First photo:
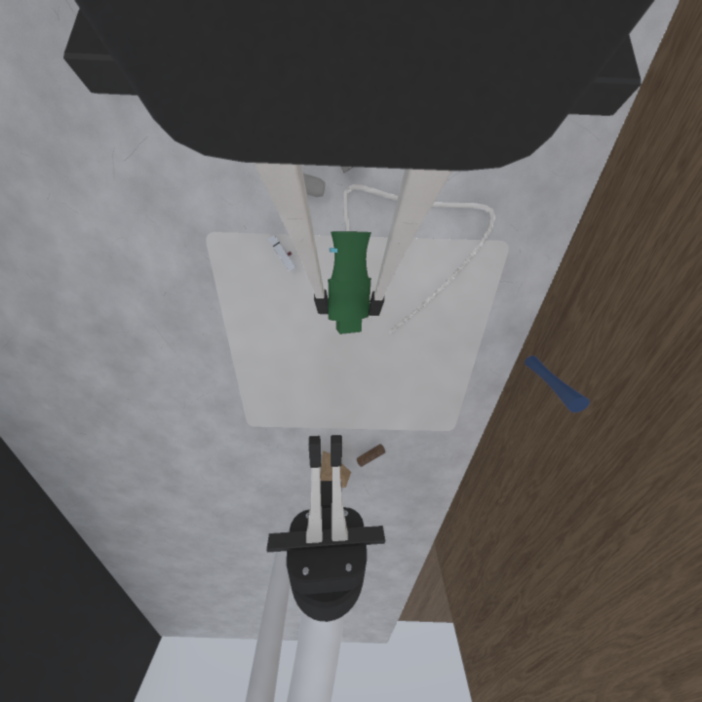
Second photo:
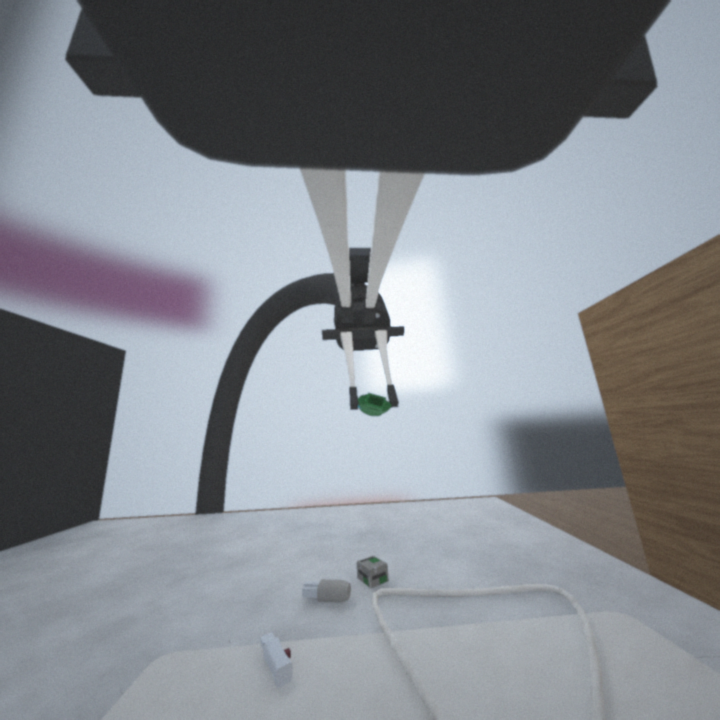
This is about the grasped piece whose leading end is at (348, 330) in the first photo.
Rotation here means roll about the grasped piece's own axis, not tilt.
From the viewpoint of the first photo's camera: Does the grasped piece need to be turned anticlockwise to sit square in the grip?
No
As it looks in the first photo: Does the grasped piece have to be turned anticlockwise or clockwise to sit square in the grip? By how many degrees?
19 deg clockwise
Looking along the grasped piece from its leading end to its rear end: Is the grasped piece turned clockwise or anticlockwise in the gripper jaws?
Clockwise
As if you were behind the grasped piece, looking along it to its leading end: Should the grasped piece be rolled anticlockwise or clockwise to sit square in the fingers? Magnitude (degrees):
19 deg clockwise
